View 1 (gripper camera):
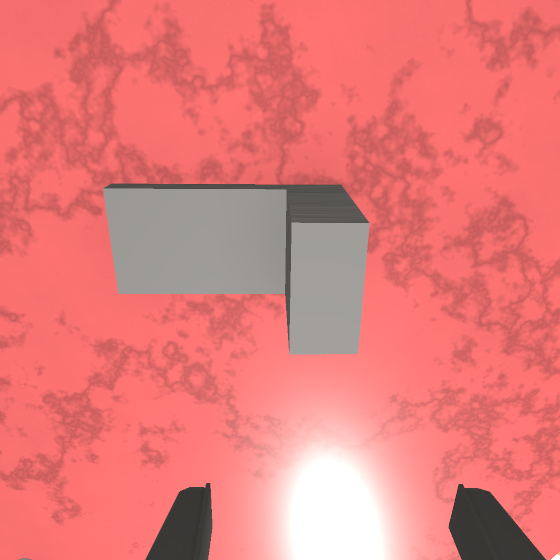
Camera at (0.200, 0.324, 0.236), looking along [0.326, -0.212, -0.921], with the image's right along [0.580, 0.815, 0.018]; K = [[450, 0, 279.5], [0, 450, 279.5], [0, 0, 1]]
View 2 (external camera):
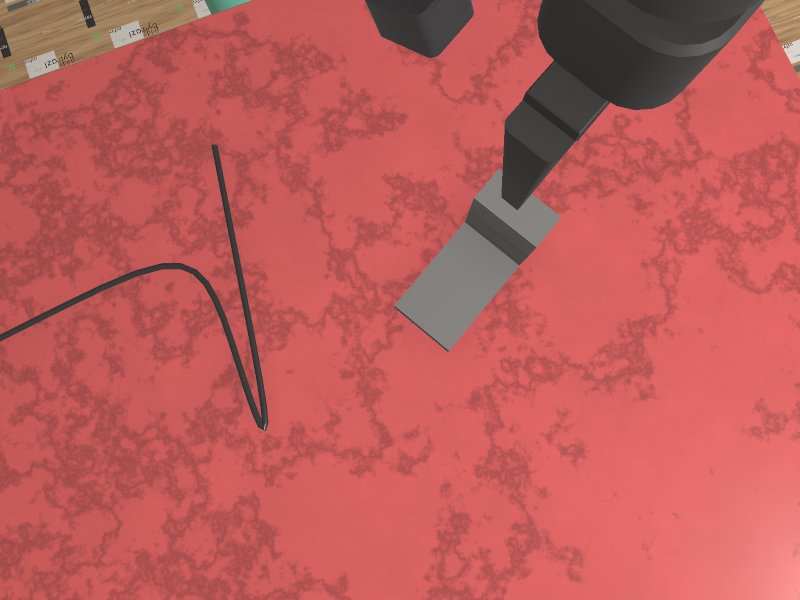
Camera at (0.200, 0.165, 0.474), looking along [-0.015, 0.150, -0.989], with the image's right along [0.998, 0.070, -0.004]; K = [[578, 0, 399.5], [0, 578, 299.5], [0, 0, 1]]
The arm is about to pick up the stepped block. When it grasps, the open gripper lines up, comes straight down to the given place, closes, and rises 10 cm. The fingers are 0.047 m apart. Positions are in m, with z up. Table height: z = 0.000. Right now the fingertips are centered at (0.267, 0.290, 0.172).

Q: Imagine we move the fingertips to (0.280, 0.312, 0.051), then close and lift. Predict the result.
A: A finger hits the stepped block on the way in.

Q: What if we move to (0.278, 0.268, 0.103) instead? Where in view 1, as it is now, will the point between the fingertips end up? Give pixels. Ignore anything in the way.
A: (273, 382)

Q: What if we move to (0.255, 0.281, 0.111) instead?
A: (263, 330)
